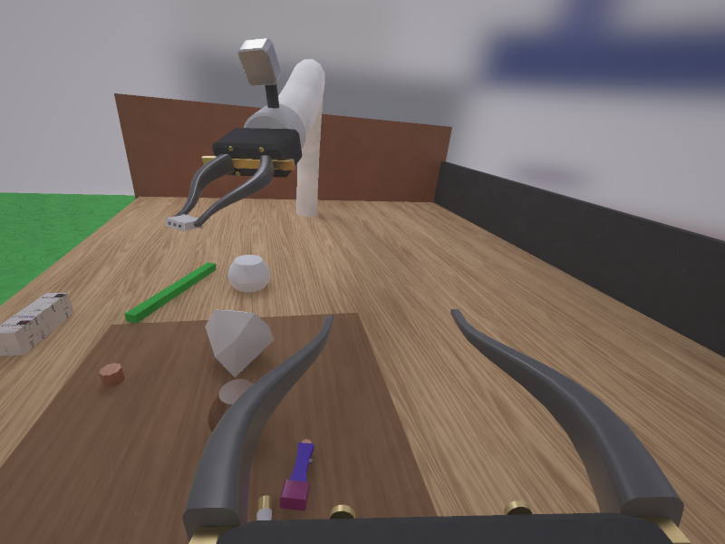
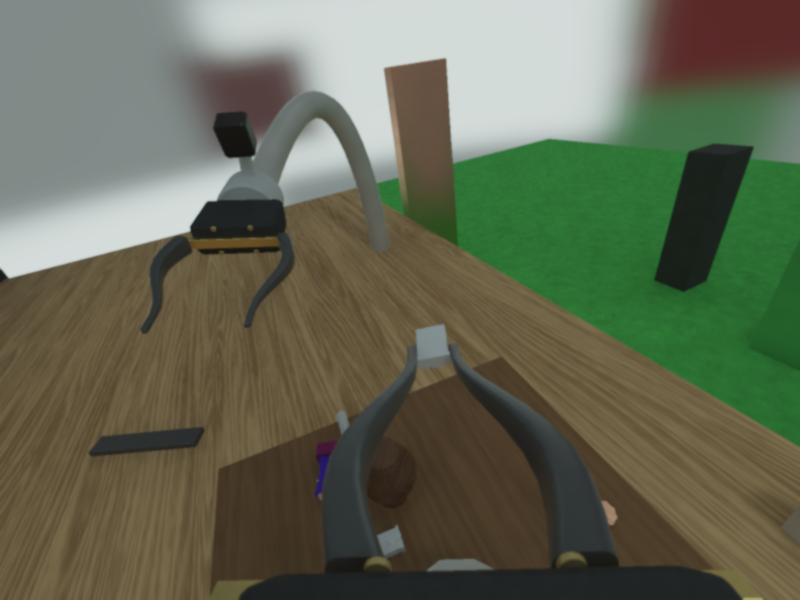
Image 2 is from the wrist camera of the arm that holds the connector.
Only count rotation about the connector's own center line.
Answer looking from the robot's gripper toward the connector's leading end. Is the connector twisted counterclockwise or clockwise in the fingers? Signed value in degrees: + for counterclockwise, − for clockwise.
11.6

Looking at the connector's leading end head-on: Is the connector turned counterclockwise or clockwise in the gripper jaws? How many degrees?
11.6 deg clockwise

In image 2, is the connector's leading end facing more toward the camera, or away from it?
away
